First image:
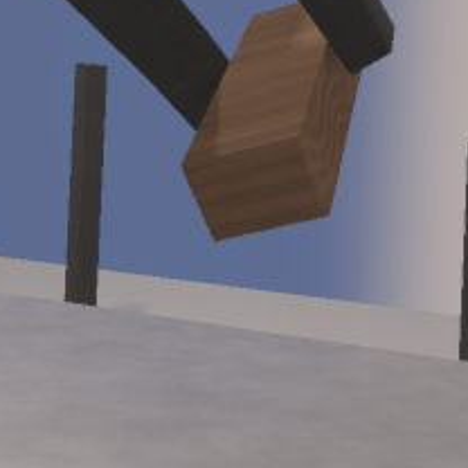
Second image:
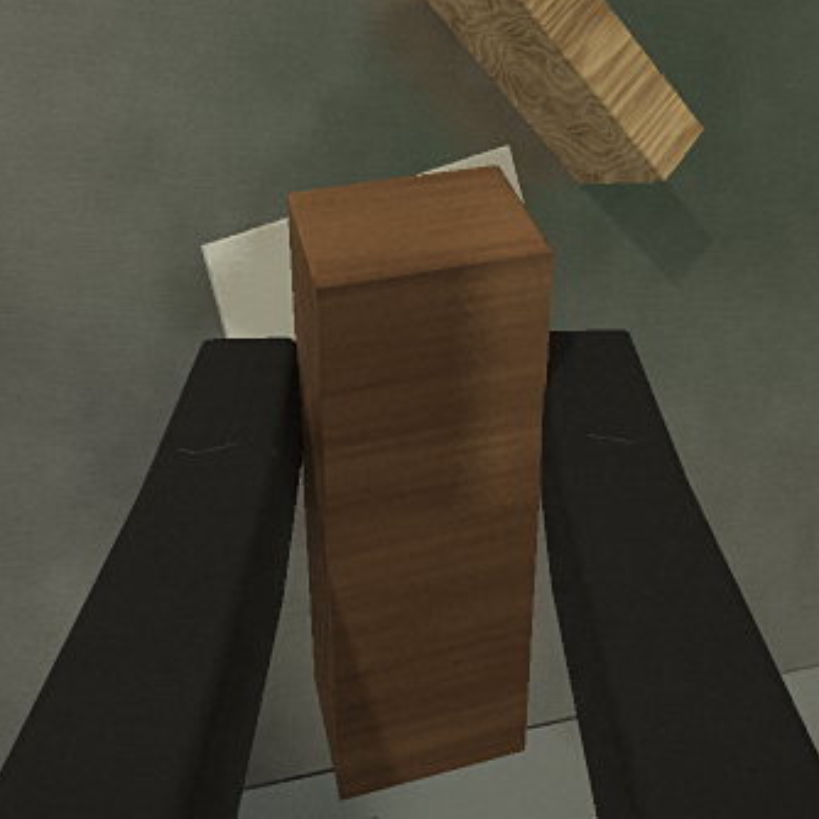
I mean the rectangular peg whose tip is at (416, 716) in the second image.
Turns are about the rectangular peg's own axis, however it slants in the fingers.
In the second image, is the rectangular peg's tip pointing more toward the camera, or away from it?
Away
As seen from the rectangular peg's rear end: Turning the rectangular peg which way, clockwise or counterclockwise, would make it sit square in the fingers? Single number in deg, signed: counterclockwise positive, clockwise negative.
-15
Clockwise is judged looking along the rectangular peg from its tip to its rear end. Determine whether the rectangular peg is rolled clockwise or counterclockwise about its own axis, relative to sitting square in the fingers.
Clockwise
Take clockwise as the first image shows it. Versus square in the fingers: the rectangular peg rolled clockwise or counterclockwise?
Clockwise
